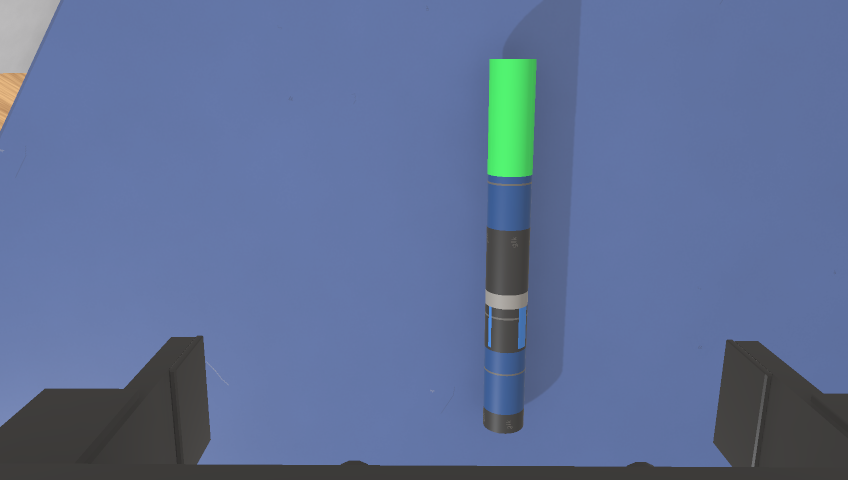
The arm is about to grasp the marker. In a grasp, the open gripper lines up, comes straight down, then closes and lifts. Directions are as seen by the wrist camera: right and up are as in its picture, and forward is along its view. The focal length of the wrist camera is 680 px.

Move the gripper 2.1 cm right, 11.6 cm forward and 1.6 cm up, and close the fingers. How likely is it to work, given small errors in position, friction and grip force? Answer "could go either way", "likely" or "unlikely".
could go either way

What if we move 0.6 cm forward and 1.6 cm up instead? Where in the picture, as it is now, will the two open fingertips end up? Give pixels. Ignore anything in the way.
(216, 303) and (707, 307)

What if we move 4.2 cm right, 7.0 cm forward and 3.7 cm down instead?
(421, 460) and (757, 462)

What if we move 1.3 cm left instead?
(140, 388) and (652, 391)
